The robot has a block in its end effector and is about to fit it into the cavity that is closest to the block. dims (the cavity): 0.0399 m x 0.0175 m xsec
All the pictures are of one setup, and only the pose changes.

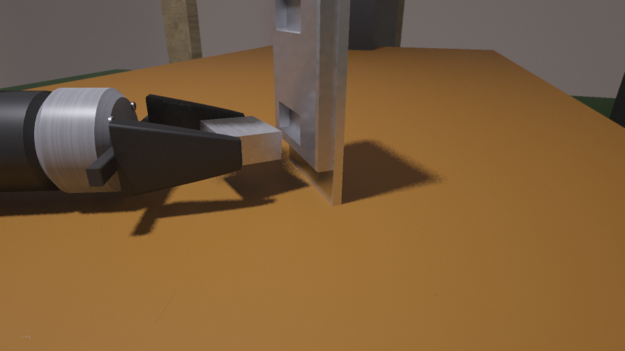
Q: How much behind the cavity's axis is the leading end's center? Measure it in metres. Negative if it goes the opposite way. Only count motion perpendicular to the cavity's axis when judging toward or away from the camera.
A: 0.0022
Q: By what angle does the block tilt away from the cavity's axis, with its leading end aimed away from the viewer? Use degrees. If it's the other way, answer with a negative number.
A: 11.9
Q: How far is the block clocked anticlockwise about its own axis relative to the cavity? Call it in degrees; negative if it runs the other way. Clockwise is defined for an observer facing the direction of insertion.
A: 0.0
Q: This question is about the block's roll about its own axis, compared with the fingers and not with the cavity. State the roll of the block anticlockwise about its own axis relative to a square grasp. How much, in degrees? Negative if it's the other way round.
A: 1.0
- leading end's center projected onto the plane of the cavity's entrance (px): (289, 133)

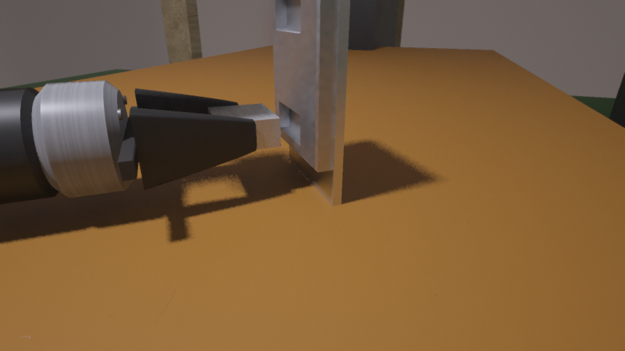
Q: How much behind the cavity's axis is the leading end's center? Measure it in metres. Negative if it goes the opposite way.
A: 0.0000
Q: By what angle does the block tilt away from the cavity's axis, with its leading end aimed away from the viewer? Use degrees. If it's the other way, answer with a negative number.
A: 0.0
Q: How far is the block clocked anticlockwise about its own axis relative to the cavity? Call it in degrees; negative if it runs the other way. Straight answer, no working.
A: 0.0
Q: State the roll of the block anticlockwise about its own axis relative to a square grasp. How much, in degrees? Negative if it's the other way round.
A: 0.0
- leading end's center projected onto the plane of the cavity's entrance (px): (288, 122)

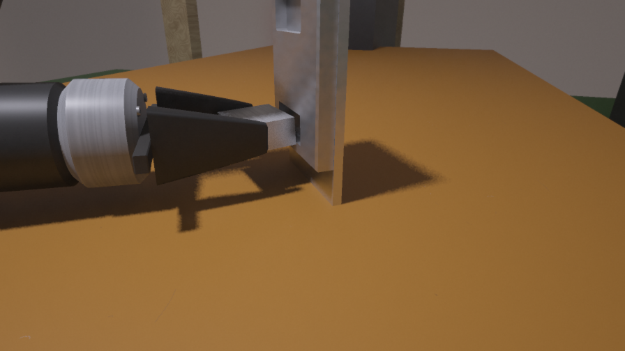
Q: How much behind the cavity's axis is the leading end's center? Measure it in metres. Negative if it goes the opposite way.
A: 0.0061
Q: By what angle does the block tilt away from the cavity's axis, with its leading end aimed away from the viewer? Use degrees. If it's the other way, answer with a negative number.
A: 6.0
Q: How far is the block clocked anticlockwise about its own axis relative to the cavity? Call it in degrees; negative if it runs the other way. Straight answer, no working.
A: 0.0
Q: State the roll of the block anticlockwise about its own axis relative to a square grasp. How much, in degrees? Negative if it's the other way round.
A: -0.5
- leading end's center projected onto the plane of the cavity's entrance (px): (286, 122)
